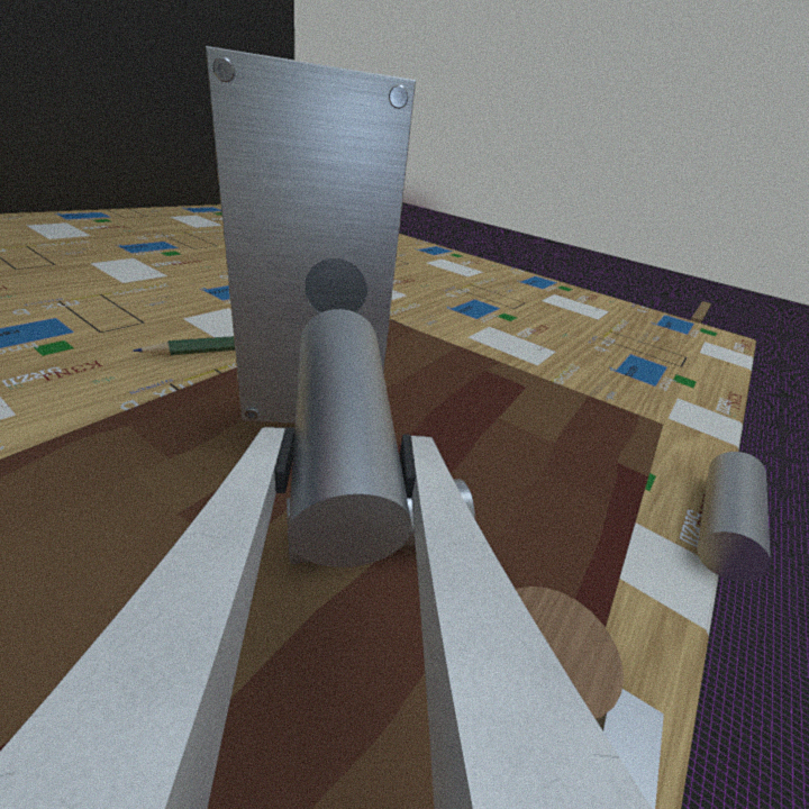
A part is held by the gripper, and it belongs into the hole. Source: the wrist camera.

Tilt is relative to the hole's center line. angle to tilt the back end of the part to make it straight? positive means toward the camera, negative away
+6°

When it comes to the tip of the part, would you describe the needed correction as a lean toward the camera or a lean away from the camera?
Away

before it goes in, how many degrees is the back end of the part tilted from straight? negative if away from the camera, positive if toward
-6°

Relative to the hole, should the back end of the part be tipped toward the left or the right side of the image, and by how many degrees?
Toward the left side, 5 degrees

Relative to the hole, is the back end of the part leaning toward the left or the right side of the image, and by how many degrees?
Toward the right side, 5 degrees

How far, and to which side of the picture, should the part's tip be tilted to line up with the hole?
5° to the right

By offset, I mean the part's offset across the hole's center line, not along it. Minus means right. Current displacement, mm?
-3.5 mm

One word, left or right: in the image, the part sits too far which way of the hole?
right

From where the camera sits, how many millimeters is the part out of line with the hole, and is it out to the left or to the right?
3.5 mm, to the right

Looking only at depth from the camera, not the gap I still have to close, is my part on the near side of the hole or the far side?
It's on the far side.

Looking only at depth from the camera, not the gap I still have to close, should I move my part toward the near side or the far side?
Toward the near side.
